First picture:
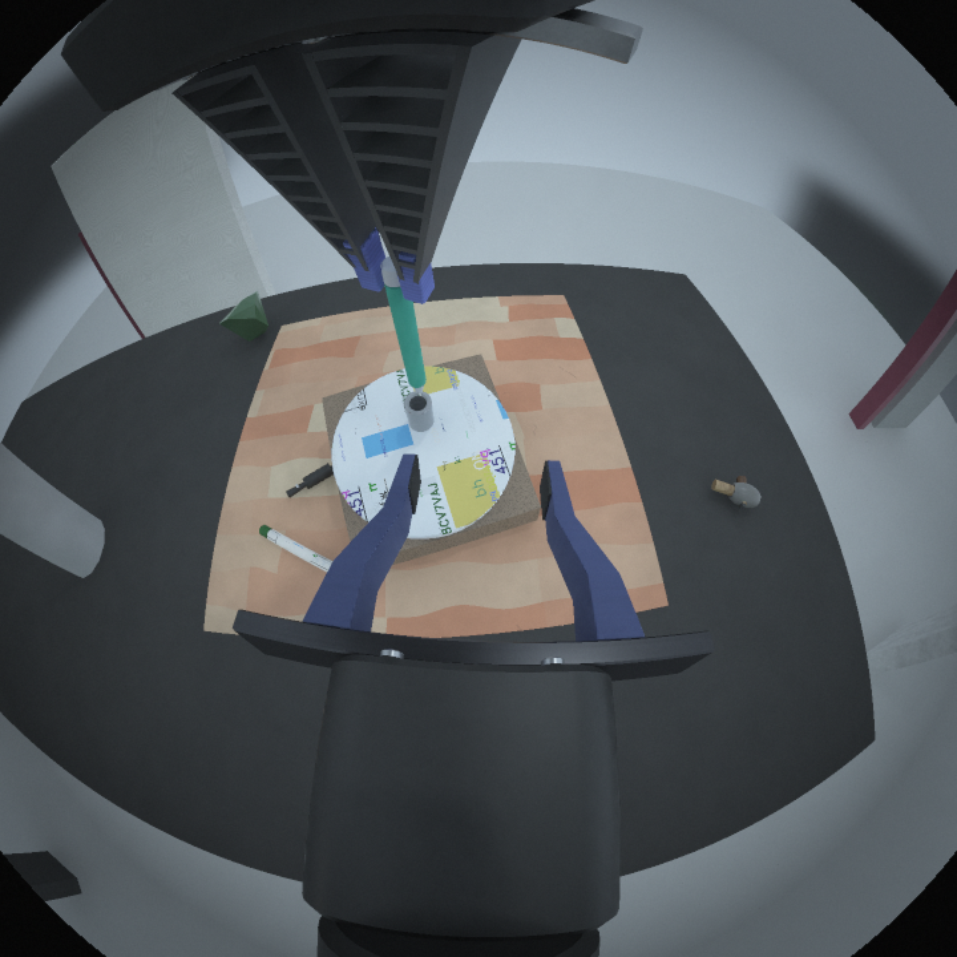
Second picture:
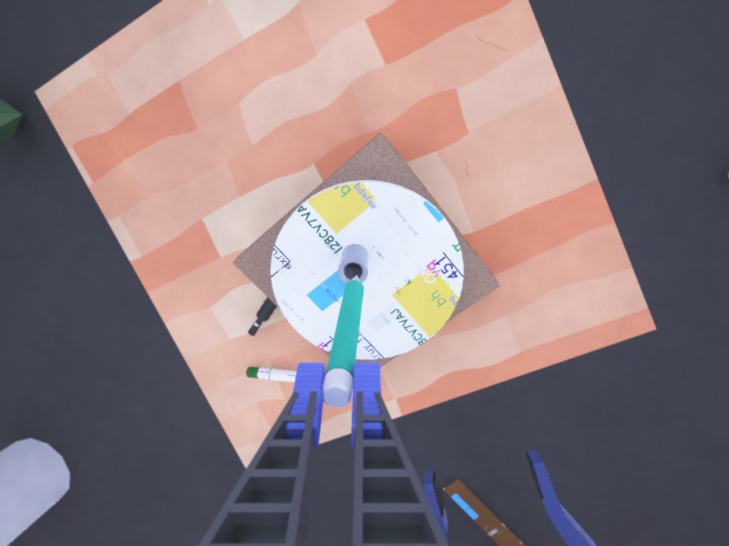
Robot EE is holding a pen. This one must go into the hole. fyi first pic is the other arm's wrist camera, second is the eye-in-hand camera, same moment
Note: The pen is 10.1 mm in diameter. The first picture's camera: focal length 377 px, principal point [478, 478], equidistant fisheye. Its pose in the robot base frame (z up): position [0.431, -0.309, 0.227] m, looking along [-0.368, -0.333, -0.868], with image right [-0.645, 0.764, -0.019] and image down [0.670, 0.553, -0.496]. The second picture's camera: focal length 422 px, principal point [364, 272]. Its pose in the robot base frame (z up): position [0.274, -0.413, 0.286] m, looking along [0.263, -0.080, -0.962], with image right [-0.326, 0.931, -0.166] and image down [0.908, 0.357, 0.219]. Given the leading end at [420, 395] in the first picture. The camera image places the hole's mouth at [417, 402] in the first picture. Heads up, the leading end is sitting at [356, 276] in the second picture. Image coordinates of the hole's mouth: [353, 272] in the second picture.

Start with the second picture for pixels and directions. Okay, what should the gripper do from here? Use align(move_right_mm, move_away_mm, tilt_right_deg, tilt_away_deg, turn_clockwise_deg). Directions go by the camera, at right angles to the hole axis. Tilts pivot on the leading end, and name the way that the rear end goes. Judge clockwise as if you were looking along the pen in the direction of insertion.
align(-2.2, 1.3, 1, 0, 0)
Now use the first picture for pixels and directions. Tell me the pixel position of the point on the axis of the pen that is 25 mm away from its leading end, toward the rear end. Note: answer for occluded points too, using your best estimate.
[415, 372]
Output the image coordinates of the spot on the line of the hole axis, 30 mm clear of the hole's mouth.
[412, 376]
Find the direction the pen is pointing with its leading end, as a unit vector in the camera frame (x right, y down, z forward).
[-0.03, 0.31, 0.95]
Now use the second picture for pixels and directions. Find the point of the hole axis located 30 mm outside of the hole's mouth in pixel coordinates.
[350, 294]
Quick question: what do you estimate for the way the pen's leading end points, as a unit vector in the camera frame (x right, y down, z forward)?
[0.05, -0.39, 0.92]
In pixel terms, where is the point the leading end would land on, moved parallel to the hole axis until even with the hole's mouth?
[357, 270]
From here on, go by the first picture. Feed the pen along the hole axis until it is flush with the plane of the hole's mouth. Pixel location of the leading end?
[421, 402]
